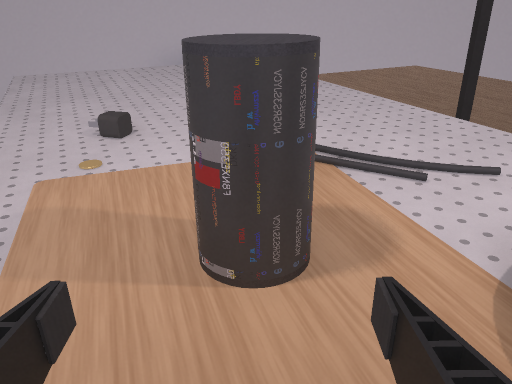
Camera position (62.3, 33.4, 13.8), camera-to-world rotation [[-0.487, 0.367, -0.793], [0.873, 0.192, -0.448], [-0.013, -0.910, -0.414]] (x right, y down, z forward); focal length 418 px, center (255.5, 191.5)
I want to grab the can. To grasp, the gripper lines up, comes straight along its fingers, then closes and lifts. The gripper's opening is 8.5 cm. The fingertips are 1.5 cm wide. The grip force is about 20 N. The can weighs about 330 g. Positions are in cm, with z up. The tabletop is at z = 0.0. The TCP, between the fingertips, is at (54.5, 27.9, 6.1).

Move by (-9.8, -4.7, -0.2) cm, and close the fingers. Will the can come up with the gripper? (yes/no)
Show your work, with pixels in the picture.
Open fingertips: (169, 169) and (332, 166)
Their height above the table: 5.9 cm
Way in: clear.
The fingers overlap it by 2.4 cm from their tips.
Width at the pads: 6.2 cm
Once gripped, the pads press on it about 20° from head-on.
Weight: about 330 g
Center of mass: (252, 158)
The pads can hold that.
Answer: yes
